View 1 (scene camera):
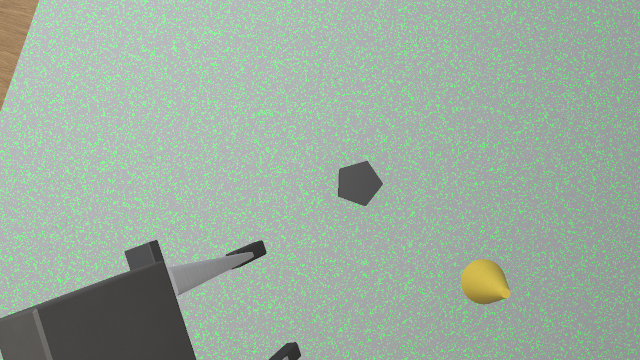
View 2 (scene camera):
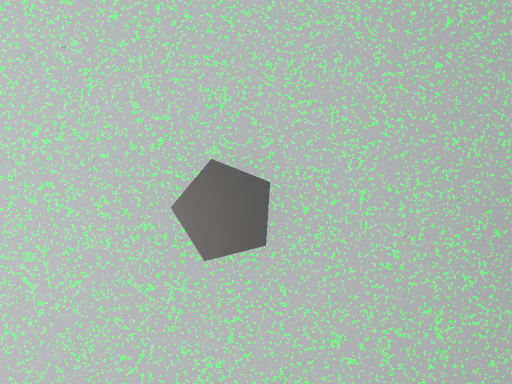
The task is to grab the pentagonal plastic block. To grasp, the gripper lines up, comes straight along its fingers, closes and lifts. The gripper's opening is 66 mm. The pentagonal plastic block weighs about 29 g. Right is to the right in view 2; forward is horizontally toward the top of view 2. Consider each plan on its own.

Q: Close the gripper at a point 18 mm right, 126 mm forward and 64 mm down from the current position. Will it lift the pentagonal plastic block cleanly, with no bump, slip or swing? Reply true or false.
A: false

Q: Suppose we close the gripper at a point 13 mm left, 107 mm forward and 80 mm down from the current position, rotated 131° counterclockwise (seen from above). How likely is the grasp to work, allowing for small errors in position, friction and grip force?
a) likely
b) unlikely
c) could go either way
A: b

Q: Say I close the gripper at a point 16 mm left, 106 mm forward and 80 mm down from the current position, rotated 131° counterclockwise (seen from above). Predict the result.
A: It slips out as the fingers close.
